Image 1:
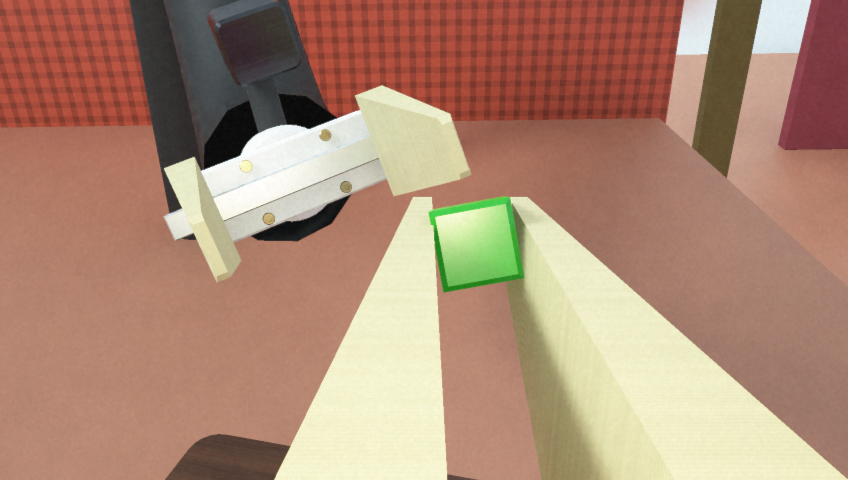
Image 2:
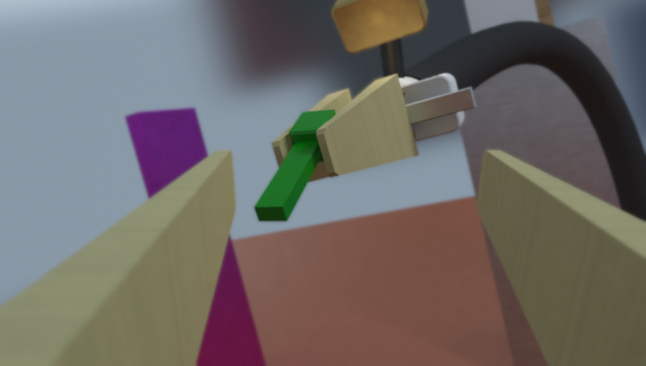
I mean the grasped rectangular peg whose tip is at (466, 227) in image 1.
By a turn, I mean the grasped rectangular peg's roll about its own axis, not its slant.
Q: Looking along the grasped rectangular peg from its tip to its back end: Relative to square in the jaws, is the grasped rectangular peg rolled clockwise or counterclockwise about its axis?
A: Clockwise

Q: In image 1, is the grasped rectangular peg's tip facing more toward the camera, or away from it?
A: Away

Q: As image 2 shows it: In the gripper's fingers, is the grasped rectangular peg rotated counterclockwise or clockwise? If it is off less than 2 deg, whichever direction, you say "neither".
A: Clockwise

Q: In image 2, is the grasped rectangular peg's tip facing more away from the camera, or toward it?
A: Toward
